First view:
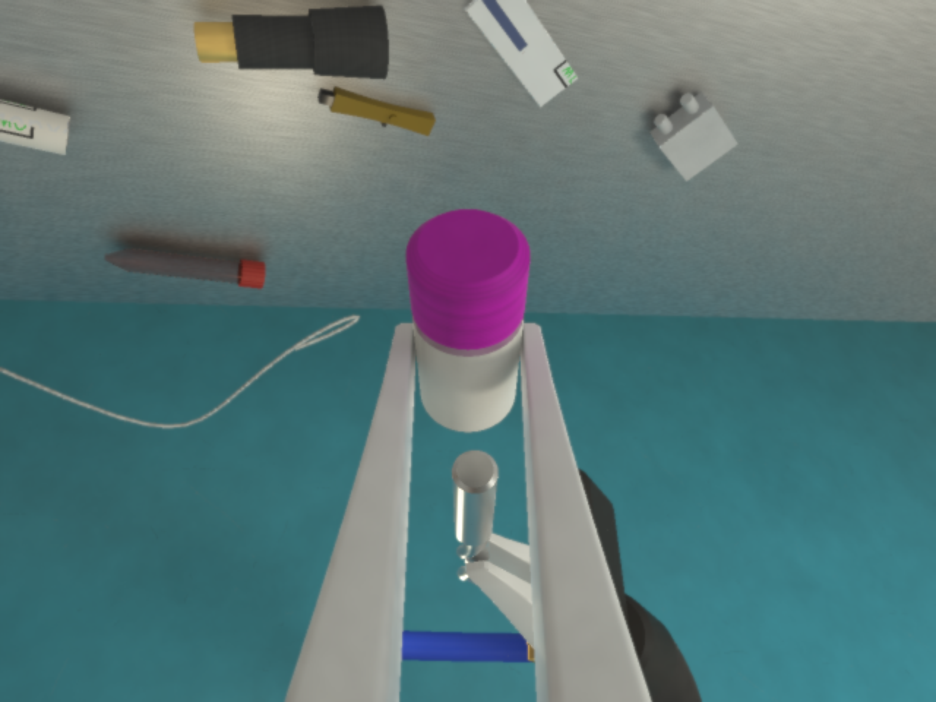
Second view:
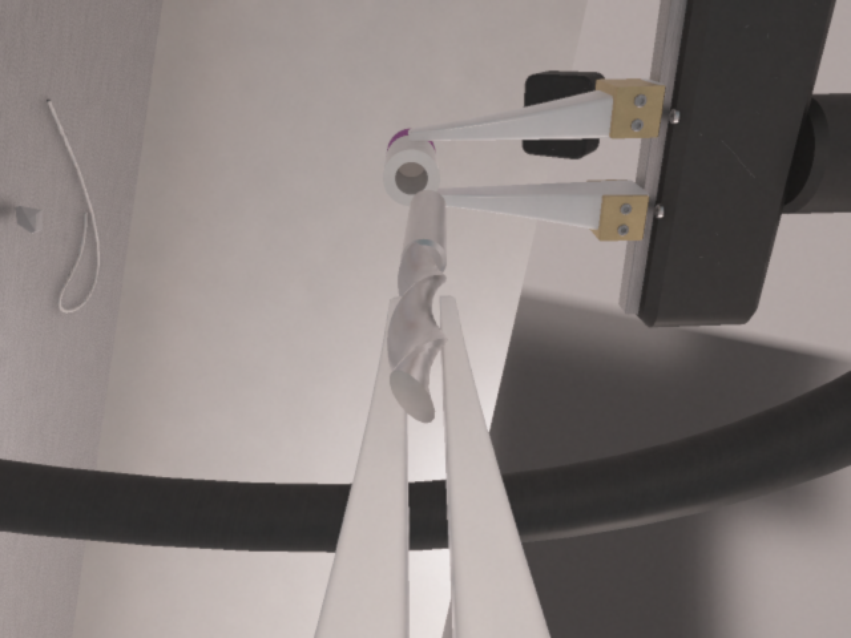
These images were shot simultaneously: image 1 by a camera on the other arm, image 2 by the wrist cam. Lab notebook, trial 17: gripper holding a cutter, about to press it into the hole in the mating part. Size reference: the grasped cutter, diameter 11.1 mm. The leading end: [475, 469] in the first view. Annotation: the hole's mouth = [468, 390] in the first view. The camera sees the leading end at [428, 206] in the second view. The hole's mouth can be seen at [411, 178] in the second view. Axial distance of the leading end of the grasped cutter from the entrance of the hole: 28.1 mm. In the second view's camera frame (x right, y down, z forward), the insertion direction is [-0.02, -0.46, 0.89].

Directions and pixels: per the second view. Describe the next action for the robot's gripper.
Tilt the cutter's rear end 3° right, pivoting on its leading end. Shift the cutter 5 mm left and 2 mm up in the image. Then slide it straight in.
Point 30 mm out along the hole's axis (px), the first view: [468, 454]
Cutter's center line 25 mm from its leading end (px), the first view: [474, 505]
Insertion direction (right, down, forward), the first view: [0.00, -0.58, -0.82]
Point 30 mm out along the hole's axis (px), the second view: [411, 203]
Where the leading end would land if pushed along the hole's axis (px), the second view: [425, 183]
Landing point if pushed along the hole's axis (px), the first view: [476, 410]
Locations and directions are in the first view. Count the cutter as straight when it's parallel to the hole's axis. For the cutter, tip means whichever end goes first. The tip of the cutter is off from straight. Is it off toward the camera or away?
toward
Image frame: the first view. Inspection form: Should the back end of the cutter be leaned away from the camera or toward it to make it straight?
The back end should be leaned 3° toward the camera.
